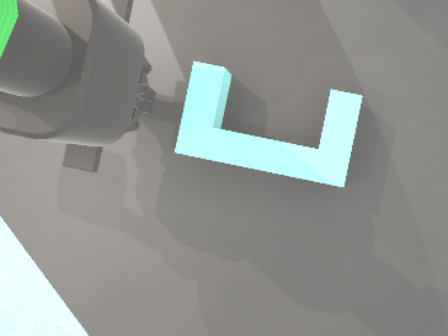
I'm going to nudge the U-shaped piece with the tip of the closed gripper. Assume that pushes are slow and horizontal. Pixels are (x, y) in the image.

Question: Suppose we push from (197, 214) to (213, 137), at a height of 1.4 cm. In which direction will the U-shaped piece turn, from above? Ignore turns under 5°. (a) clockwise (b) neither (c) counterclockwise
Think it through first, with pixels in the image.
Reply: In the image, it goes mostly up.
The center of mass is at (268, 136).
The push's line passes left of the center of mass.
Pushing up, left of the center of mass, turns it clockwise.
Answer: a
